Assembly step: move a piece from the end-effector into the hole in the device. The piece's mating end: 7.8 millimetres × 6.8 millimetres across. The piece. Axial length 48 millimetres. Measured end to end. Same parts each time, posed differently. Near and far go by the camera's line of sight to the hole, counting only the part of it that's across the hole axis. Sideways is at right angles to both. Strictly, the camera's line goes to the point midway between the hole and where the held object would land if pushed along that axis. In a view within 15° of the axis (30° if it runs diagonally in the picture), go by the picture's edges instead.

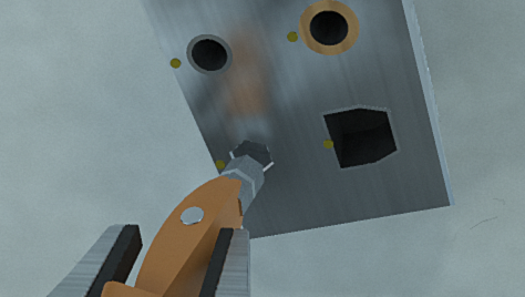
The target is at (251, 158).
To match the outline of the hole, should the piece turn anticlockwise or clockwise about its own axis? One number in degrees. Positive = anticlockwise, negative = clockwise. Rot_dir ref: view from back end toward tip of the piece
15

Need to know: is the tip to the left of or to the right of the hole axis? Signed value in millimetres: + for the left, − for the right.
-0.1

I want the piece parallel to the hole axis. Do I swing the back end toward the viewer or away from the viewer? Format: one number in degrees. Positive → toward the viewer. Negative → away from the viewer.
7

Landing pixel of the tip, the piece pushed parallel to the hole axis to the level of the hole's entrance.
(252, 157)

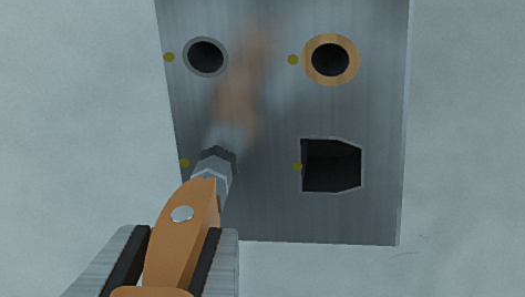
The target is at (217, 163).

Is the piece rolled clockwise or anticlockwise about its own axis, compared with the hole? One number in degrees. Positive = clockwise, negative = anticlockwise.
0

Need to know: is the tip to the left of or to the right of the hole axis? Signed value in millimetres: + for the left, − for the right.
0.0

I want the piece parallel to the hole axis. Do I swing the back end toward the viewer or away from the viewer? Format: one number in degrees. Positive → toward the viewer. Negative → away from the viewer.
0

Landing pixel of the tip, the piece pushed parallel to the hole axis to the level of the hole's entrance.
(217, 163)

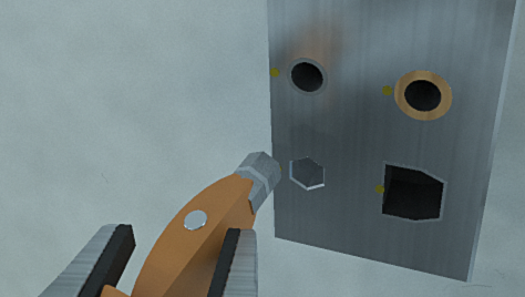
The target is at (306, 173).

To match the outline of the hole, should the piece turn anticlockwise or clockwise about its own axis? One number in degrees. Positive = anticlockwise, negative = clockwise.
-2

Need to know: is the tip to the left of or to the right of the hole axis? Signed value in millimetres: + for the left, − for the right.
8.3

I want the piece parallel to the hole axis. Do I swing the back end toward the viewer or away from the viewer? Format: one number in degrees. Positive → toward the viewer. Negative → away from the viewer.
15

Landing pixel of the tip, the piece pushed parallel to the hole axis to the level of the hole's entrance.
(286, 130)

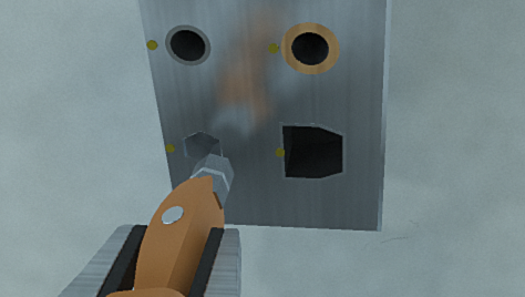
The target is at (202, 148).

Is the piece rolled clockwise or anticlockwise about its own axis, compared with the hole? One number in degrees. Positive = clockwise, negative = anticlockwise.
-13

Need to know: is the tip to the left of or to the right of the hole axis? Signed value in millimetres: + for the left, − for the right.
-3.9

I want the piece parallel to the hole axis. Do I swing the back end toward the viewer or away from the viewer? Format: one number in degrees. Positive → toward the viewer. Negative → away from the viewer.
0

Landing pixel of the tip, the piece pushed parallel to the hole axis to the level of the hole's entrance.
(222, 151)

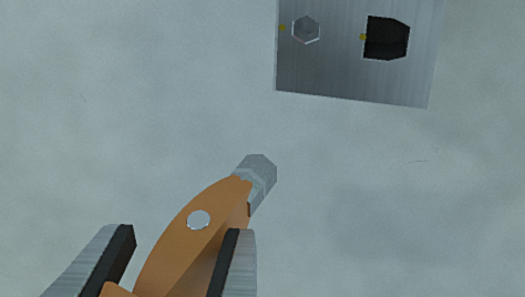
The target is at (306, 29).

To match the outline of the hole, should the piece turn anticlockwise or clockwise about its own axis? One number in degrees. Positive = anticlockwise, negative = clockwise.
2

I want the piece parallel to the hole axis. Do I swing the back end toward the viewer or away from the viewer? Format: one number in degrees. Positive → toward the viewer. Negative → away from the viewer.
15

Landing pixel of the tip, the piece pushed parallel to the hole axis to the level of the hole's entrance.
(305, 43)

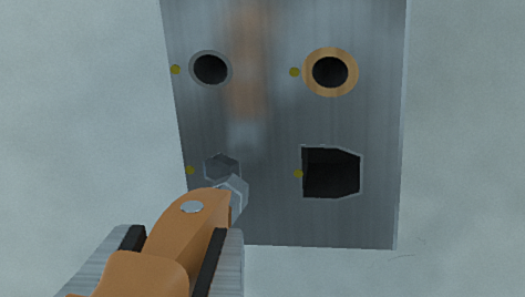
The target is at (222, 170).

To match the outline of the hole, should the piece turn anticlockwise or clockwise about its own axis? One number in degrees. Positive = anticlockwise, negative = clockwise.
3

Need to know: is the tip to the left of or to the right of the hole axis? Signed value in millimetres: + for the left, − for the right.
-3.5

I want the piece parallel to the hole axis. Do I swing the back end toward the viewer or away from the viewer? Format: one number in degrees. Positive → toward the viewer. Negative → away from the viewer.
-11

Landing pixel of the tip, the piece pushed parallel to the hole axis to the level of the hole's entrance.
(239, 171)

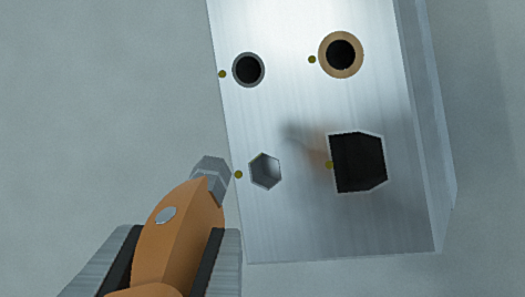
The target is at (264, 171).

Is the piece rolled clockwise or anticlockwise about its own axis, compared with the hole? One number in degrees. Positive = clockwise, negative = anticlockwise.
-7

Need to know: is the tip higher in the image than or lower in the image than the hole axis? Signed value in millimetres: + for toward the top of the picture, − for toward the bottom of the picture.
6.0

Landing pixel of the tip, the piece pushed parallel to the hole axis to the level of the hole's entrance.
(256, 146)

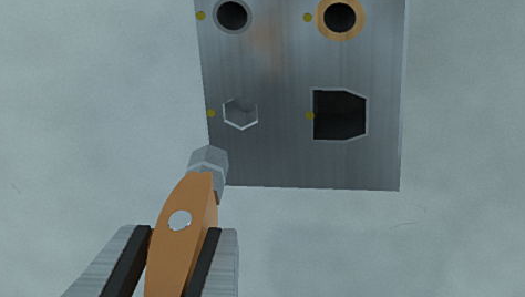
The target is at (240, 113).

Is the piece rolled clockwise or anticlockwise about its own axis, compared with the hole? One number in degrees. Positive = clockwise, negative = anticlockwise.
0

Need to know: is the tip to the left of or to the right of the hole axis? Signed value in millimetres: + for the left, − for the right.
2.2

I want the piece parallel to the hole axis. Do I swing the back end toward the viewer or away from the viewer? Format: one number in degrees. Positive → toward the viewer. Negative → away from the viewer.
11

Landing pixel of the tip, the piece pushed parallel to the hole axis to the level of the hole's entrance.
(233, 104)
